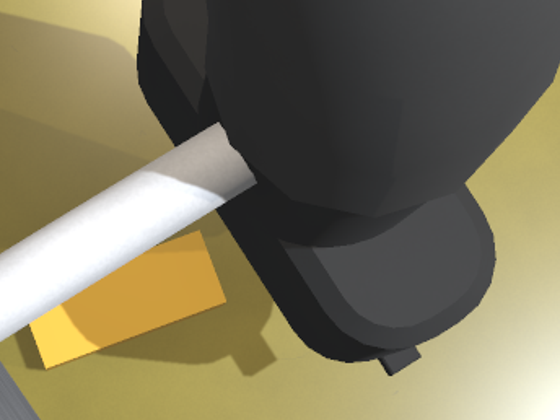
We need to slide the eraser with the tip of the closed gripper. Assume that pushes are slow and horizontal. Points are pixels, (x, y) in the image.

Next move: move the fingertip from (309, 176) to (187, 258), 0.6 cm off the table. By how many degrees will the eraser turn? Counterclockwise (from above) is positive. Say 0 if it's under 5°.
0
